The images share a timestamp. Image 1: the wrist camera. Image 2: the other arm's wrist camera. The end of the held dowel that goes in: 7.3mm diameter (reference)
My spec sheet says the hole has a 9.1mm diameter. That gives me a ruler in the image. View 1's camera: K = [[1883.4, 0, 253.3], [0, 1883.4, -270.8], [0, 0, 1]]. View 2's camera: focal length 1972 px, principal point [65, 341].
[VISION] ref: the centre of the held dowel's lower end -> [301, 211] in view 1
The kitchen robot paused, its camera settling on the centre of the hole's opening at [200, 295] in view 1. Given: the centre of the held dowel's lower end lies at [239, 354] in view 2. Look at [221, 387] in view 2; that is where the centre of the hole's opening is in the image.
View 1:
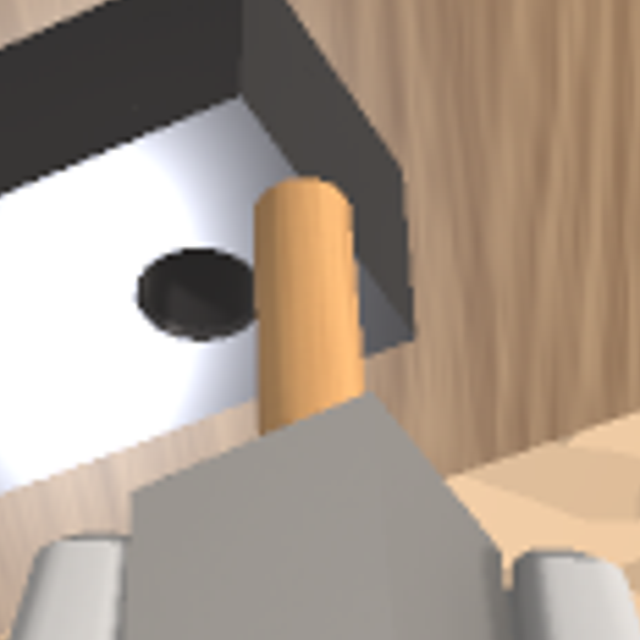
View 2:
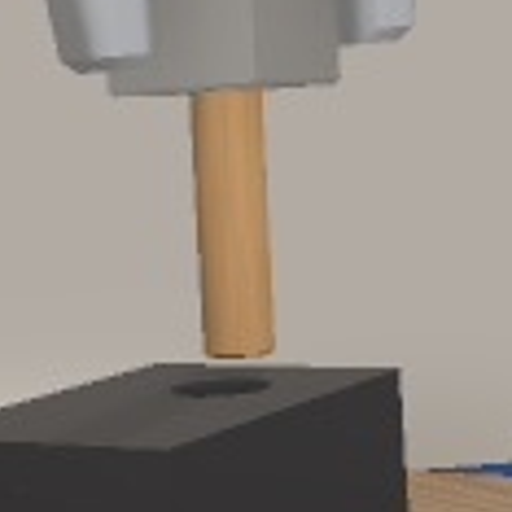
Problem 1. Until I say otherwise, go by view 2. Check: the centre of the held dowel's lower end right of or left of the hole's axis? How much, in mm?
right, 2.1 mm
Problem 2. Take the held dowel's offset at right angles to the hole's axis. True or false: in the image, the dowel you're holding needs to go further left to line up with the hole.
True
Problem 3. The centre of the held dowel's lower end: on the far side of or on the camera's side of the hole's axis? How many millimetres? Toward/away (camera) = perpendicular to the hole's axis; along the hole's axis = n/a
far side, 12.8 mm
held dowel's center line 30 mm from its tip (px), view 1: [320, 557]
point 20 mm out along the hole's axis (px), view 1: [189, 513]
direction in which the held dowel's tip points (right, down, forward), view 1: [-0.02, -0.49, 0.87]
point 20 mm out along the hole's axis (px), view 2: [205, 179]
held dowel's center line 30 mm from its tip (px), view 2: [223, 59]
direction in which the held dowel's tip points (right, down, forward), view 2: [0.06, 0.99, 0.10]
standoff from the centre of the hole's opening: 1.3 mm
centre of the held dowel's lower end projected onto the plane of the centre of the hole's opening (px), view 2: [240, 366]
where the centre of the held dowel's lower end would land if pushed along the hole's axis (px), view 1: [301, 199]
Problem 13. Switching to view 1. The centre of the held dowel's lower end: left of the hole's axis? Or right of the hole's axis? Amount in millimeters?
right, 7.7 mm
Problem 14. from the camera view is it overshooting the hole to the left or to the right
to the right
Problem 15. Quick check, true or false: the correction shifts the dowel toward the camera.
False
